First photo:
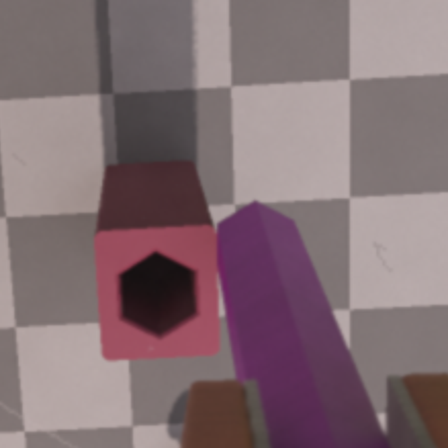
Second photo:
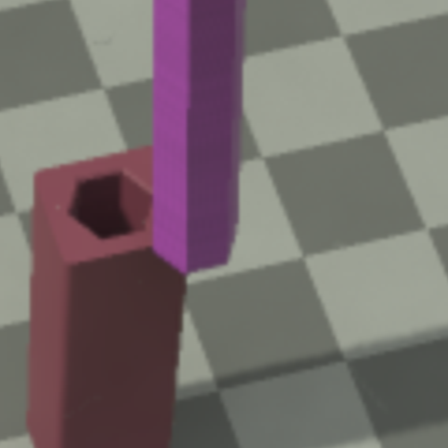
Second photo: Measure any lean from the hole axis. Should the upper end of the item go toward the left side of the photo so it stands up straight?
No

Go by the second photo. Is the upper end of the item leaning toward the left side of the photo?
Yes

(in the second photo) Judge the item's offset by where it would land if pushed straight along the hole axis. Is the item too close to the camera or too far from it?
Too close

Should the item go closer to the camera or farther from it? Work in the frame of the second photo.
Farther

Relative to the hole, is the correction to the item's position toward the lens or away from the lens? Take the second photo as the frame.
Away from the lens

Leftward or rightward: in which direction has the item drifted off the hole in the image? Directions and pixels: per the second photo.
Rightward
